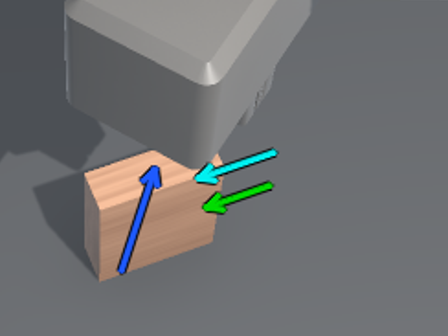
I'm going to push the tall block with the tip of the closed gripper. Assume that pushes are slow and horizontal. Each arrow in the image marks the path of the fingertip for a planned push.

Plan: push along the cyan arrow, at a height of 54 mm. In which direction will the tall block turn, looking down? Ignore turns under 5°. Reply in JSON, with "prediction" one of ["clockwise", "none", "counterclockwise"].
{"prediction": "none"}
